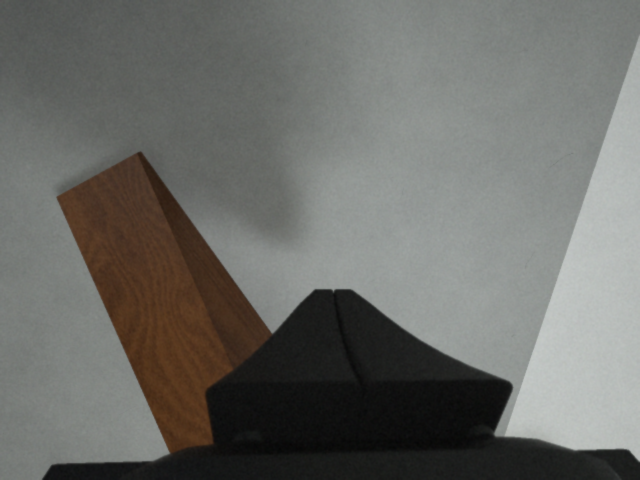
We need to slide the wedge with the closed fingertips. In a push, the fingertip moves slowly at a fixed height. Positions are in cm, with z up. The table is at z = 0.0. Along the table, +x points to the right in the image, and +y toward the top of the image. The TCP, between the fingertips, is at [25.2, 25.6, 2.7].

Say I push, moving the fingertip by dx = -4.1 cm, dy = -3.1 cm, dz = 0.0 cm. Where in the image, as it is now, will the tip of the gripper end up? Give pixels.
[217, 383]

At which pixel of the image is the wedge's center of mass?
[191, 326]

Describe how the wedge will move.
It slides, and turns clockwise by about 35° (seen from above).
